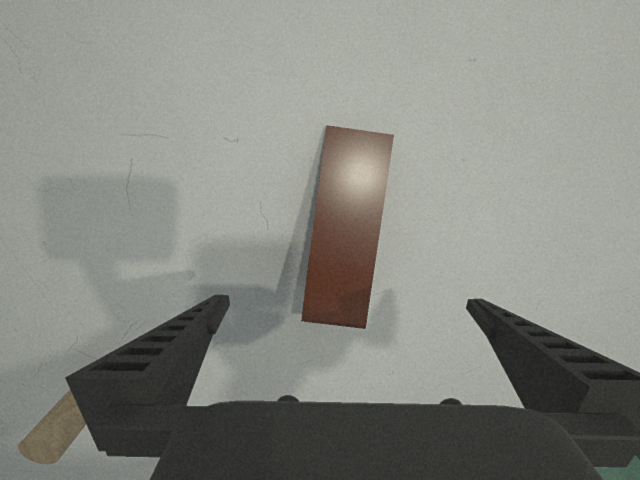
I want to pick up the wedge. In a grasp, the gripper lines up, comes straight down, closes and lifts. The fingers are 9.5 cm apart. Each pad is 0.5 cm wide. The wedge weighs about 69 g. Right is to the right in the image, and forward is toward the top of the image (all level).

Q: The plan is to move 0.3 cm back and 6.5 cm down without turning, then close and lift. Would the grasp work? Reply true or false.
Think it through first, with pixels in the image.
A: Open fingertips: (262, 243) and (417, 245)
Their height above the table: 0.6 cm
Way in: clear.
The fingers overlap it by 2.2 cm from their tips.
Width at the pads: 3.6 cm
Once gripped, the pads press on it about 5° from head-on.
Weight: about 69 g
Center of mass: (341, 248), 0.1 cm horizontally from the middle of where it's gripped
The pads can hold that.
Answer: true

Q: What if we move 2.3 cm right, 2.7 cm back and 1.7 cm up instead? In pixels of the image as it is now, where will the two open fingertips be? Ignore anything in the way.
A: (283, 384) and (530, 389)

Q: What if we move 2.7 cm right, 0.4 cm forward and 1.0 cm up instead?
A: (295, 307) and (557, 311)

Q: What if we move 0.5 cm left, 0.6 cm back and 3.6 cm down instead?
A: (241, 270) and (422, 272)

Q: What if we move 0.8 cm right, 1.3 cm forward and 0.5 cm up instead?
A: (243, 276) and (500, 280)
